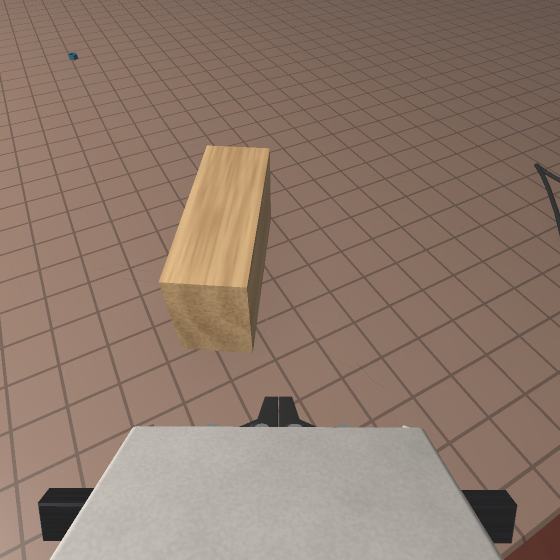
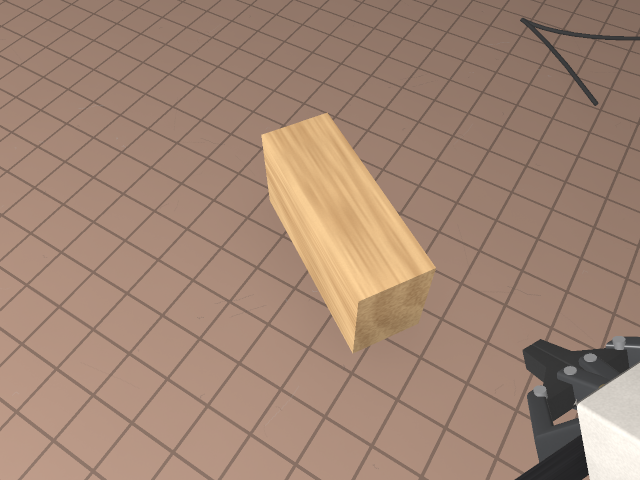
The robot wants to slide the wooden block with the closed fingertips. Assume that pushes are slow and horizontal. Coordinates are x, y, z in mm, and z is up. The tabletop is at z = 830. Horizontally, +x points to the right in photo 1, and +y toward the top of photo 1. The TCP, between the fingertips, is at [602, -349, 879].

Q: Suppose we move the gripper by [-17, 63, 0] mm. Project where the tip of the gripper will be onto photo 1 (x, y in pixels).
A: [242, 280]

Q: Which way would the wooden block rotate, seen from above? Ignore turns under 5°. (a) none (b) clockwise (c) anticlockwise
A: a
